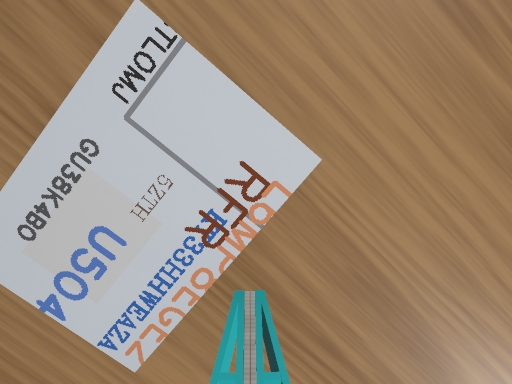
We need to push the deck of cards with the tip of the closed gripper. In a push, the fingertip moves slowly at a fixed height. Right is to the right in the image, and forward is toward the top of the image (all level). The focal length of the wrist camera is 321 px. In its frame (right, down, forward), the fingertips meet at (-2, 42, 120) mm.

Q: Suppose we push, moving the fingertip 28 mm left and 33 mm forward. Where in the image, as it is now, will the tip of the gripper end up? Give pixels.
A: (168, 219)

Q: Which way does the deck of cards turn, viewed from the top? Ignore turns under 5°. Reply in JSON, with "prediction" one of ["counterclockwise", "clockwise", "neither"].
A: {"prediction": "neither"}
